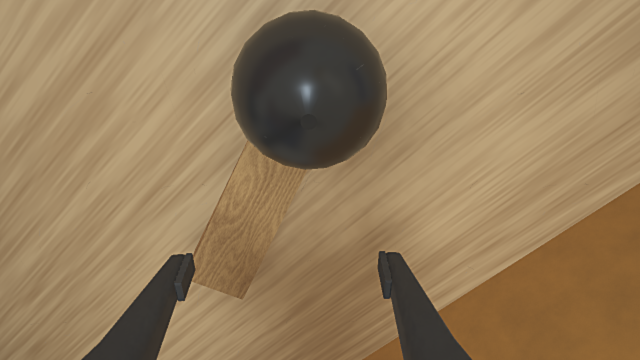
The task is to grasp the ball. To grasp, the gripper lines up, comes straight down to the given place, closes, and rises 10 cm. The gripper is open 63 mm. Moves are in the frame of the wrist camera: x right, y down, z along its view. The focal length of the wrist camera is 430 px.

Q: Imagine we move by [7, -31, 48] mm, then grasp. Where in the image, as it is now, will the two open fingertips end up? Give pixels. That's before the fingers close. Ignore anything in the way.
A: [240, 173] and [378, 172]

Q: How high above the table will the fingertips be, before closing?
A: 59 mm

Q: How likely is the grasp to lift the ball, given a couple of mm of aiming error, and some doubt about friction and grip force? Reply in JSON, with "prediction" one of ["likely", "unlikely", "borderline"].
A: {"prediction": "unlikely"}
